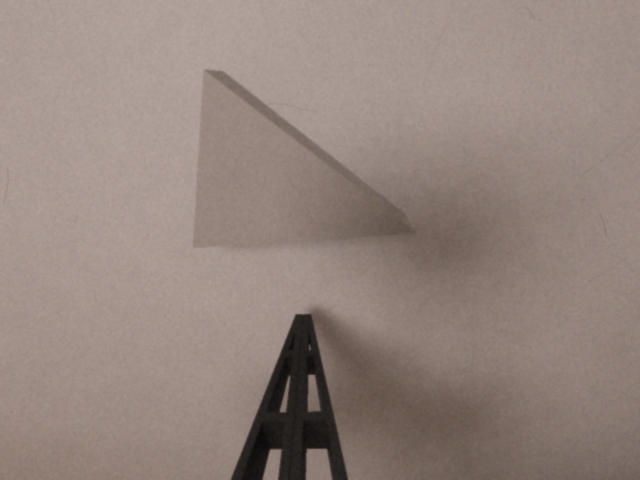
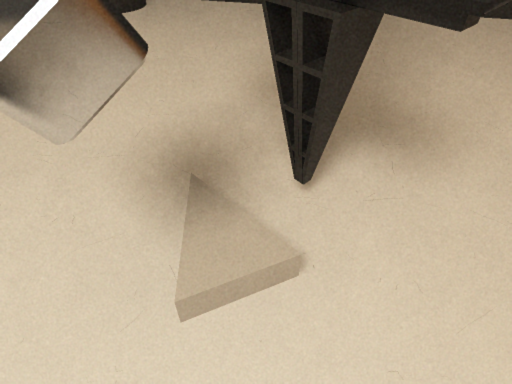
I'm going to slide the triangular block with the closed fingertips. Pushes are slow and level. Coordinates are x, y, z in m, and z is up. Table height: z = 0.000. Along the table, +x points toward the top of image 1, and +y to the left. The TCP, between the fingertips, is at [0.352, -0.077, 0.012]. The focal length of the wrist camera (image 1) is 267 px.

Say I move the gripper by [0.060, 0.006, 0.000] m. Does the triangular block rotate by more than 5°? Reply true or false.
false

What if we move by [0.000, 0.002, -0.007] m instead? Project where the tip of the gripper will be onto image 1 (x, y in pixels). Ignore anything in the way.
[300, 308]

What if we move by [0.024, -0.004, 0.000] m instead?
[311, 278]
